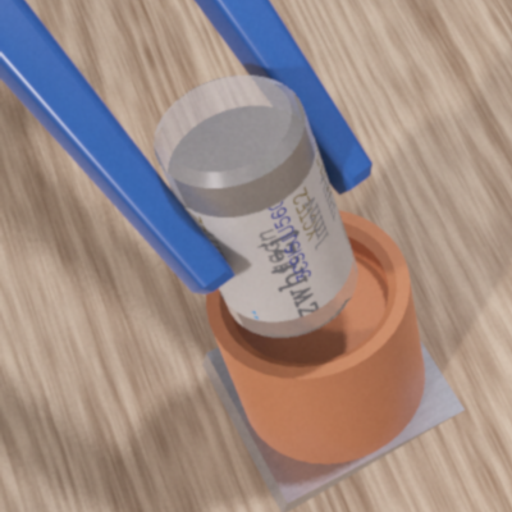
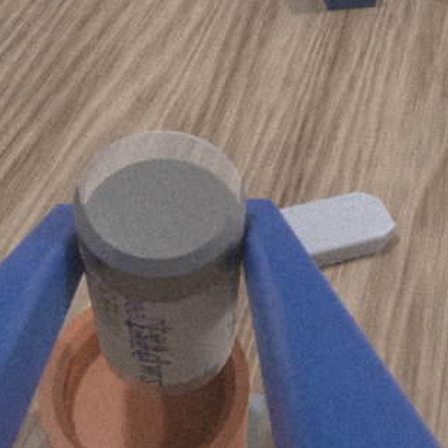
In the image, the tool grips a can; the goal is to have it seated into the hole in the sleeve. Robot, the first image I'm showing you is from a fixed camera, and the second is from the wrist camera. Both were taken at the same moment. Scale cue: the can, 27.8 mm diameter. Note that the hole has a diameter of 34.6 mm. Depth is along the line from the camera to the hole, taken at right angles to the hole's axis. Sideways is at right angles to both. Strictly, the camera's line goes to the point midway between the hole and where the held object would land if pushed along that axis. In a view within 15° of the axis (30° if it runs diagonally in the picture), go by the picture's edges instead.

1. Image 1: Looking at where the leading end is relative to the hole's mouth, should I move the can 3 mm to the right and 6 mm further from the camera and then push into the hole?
No. Swing the can's tail end 4 degrees to the right and 5 degrees nearer to the camera, pivoting on its leading end. Then make that move, and guide it straight in.
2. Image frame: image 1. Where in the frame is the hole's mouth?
(308, 290)
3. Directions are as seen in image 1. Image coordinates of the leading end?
(294, 288)
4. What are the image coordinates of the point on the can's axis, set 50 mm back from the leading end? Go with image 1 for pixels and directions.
(228, 127)
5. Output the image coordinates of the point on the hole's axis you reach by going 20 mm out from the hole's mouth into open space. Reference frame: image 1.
(294, 239)
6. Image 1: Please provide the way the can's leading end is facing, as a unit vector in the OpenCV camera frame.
[0.06, 0.60, 0.80]
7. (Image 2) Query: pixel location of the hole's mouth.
(144, 380)
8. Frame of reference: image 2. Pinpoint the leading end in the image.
(167, 331)
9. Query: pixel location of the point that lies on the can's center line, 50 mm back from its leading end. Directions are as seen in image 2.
(159, 196)
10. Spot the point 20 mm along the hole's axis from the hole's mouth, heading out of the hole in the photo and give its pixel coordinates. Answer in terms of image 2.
(138, 329)
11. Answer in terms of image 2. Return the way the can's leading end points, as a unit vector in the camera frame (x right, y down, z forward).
[-0.01, 0.67, 0.74]
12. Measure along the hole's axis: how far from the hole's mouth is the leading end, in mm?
12 mm
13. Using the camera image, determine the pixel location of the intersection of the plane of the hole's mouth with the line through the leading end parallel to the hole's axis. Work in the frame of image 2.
(169, 360)
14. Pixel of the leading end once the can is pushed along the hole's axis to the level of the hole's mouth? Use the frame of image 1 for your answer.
(302, 316)
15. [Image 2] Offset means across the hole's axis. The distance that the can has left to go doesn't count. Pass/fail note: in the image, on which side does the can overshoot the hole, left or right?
Right
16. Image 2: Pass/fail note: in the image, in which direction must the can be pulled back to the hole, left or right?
Left
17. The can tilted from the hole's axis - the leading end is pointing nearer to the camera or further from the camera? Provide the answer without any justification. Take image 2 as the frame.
further
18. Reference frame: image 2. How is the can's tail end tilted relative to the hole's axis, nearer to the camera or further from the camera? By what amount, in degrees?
nearer, 6 degrees
